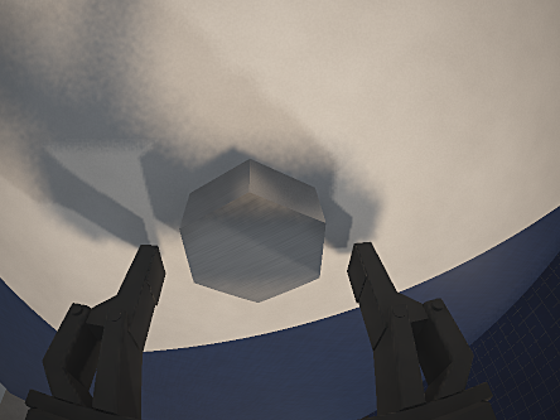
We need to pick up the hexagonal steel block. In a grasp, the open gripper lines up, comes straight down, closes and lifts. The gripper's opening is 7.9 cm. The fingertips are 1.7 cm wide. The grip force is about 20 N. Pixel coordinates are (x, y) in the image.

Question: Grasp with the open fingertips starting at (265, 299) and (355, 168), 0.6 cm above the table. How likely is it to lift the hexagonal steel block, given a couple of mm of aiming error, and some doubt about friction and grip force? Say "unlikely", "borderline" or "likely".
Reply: borderline
